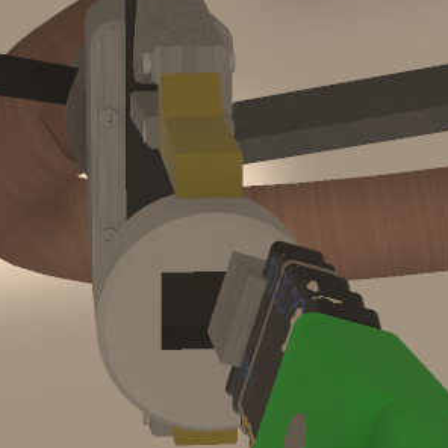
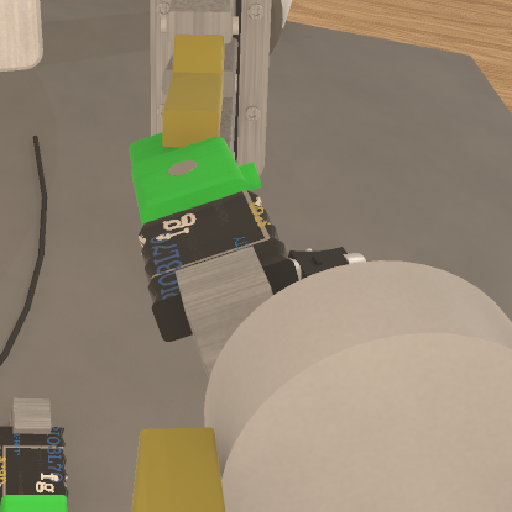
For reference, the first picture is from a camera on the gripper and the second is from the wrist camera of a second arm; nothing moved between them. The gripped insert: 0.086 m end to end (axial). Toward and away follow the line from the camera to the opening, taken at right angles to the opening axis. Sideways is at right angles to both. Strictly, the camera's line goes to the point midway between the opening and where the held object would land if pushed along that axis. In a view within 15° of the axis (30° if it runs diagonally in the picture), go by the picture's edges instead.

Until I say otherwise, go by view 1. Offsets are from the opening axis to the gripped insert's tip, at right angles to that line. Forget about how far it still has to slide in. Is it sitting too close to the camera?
Yes
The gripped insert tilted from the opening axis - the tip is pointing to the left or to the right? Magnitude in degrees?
Left, 1 degree
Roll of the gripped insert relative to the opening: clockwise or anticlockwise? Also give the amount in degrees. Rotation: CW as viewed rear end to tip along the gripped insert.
Clockwise, 17 degrees
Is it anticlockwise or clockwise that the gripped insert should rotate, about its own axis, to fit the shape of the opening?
Anticlockwise
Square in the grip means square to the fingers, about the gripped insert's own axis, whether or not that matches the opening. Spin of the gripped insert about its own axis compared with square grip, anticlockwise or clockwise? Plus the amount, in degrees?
Clockwise, 17 degrees
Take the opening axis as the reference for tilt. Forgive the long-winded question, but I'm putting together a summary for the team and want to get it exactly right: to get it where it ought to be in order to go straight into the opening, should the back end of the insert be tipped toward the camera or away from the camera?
Away
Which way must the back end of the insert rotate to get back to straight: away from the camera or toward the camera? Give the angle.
Away from the camera, 2°
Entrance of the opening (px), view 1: (202, 310)
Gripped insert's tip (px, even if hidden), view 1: (260, 301)
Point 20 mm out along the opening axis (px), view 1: (218, 355)
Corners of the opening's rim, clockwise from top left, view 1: (161, 272), (243, 270), (242, 348), (161, 350)
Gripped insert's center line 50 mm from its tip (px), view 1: (343, 438)
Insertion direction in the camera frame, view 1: [-0.03, -0.21, 0.98]
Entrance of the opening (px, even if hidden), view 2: (339, 385)
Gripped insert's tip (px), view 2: (240, 338)
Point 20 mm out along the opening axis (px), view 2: (306, 305)
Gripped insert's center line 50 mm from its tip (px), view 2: (194, 205)
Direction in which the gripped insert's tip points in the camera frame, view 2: [0.10, 0.34, -0.93]
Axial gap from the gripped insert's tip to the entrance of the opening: 21.4 mm
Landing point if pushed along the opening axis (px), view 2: (263, 428)
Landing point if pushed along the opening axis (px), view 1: (238, 258)
